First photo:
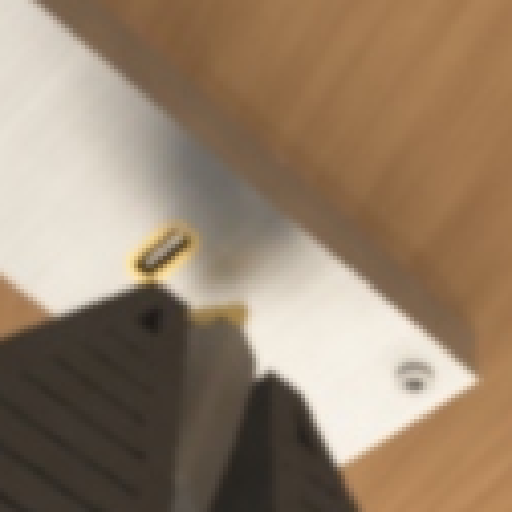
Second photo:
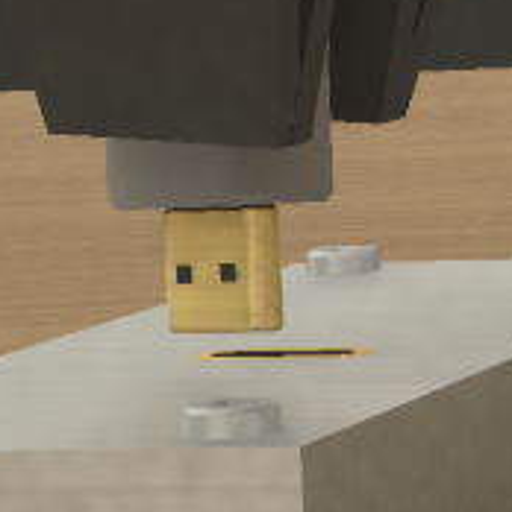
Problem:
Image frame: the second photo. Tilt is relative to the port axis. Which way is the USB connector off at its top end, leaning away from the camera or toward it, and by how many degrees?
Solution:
Away from the camera, 5°

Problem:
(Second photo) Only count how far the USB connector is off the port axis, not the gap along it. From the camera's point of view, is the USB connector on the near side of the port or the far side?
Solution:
The near side.

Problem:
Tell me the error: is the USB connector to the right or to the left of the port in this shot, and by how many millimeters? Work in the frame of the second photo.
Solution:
To the left, 3 millimeters

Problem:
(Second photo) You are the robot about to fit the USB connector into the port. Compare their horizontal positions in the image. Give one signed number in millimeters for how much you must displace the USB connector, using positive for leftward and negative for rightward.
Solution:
-3 mm
